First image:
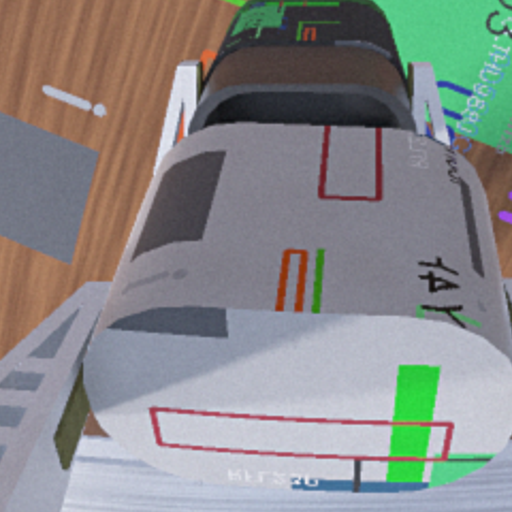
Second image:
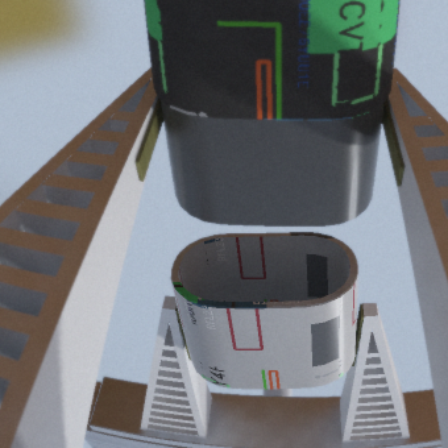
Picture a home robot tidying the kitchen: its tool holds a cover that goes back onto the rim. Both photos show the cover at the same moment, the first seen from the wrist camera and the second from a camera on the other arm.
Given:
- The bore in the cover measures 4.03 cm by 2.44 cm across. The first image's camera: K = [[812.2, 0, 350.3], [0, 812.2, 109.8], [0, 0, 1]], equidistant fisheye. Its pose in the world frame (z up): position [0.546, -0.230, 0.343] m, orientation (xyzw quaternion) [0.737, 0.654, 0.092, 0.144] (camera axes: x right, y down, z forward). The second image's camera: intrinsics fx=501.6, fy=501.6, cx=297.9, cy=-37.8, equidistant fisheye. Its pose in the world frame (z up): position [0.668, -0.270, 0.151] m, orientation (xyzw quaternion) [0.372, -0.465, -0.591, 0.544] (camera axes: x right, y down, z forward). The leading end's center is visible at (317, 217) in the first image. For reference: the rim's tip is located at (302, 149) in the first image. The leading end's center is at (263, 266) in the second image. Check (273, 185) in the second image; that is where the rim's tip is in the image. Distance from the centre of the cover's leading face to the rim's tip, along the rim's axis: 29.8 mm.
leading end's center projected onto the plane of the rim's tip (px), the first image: (319, 135)
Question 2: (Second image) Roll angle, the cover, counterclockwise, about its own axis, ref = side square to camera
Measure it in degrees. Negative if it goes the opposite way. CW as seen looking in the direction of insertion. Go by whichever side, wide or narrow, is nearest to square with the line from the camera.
5
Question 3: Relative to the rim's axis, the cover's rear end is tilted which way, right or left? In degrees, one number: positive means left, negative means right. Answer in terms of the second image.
-2
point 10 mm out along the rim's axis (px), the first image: (300, 173)
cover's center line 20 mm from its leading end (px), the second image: (269, 320)
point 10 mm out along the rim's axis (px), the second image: (274, 219)
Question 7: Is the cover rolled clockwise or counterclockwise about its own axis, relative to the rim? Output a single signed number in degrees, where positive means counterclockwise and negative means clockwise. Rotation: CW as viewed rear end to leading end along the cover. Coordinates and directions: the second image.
-1
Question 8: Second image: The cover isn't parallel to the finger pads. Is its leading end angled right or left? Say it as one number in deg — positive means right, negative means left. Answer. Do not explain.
-3
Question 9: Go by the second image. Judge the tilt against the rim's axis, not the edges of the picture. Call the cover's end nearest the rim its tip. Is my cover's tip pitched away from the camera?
Yes.
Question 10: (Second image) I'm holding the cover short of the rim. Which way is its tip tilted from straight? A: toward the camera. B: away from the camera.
B
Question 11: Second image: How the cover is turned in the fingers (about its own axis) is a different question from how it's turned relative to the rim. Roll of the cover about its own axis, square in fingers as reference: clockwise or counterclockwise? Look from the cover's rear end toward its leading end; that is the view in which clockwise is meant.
clockwise
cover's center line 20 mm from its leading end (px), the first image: (307, 324)
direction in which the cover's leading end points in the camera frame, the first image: [0.02, -0.49, 0.87]
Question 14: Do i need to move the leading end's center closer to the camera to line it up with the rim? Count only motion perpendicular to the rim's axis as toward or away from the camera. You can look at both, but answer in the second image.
yes
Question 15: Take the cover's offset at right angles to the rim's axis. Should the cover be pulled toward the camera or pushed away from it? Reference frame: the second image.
pulled
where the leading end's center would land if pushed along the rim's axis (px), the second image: (260, 176)
